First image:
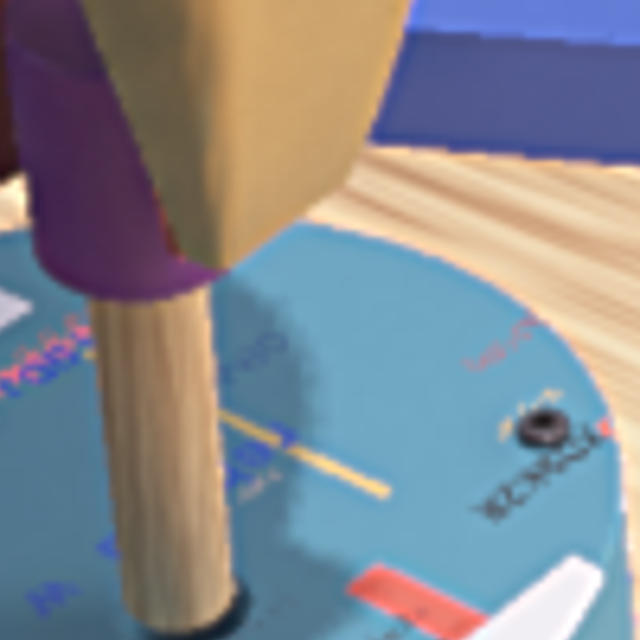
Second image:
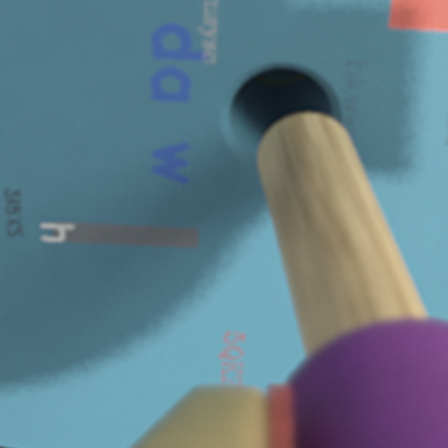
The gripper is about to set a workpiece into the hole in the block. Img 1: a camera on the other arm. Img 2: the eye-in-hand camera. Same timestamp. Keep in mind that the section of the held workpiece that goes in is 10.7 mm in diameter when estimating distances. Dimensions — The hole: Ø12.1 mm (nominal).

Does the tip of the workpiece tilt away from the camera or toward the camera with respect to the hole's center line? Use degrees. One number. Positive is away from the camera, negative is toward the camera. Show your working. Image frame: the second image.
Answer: Tip at (302, 150)
30 mm back along its center line: (355, 304)
If it were straight, that would be at (314, 300)
The difference has a component of 6.8 px away from the camera
At about 9.44 px/mm, that's 6.8 / 9.44 = 0.7 mm
Its tail end leans asin(0.7 / 30) = 1° that way, so its tip points toward the camera
=> -1

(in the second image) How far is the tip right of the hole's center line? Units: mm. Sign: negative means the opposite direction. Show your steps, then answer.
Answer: Tip at (302, 150), hole at (281, 119)
Gap along the axis ≈ 3.4 mm
Pushed straight in, it lands at (301, 137)
Its miss has a component of 19.7 px right
Scale that way ≈ 8.63 px/mm
Offset = 19.7 / 8.63 = 2.3 mm
=> 2.3

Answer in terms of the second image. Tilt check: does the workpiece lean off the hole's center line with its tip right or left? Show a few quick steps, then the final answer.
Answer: Tip at (302, 150)
30 mm back along its center line: (355, 304)
If it were straight, that would be at (314, 300)
The difference has a component of 41.3 px right
At about 11.38 px/mm, that's 41.3 / 11.38 = 3.6 mm
Its tail end leans asin(3.6 / 30) = 7° that way, so its tip points left
=> left
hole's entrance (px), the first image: (182, 609)
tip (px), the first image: (178, 604)
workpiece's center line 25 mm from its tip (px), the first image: (158, 409)
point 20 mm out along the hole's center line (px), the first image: (150, 447)
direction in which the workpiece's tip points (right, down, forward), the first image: [-0.01, 0.73, 0.69]
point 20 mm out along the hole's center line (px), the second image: (283, 203)
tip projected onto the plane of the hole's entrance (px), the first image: (184, 630)

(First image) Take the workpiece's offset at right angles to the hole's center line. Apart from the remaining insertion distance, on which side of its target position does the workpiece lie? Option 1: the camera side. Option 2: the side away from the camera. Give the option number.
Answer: 1

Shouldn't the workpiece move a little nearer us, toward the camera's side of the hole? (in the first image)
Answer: No
